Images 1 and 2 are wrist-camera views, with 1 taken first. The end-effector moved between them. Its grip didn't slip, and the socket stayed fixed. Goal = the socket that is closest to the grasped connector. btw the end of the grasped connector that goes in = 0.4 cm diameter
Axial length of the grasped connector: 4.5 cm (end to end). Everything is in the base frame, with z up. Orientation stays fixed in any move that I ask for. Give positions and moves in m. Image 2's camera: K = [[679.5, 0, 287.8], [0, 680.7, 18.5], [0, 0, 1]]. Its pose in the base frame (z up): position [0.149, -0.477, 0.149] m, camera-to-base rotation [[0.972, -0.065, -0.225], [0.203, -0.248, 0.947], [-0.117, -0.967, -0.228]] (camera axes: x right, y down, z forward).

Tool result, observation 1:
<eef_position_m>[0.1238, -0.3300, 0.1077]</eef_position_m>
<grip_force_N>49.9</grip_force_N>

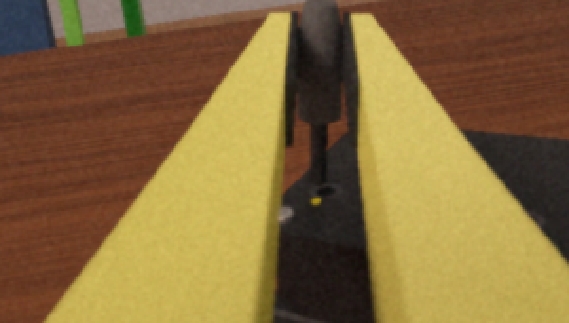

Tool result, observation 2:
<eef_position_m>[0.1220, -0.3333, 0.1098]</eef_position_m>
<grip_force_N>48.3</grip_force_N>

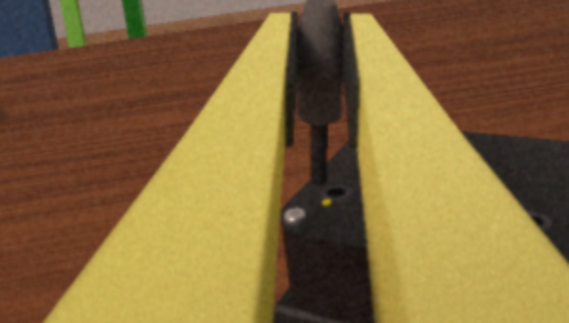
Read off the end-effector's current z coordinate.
0.1098 m
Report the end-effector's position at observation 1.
[0.1238, -0.3300, 0.1077]
